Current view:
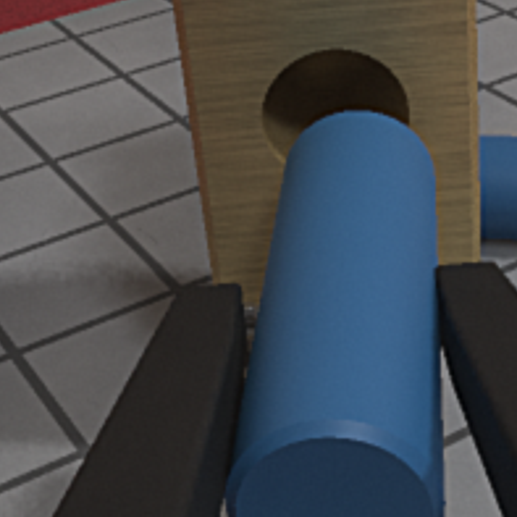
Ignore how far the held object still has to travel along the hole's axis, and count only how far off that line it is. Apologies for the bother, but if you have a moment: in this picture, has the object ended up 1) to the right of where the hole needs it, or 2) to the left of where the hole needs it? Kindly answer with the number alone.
1

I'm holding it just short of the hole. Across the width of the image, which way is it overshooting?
To the right.

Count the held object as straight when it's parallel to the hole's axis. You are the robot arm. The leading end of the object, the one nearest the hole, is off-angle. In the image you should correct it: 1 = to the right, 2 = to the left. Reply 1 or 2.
2

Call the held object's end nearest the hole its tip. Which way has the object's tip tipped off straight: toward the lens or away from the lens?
Away from the lens, by 2°.

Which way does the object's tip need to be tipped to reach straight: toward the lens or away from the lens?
Toward the lens, by 2°.

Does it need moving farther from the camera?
No.
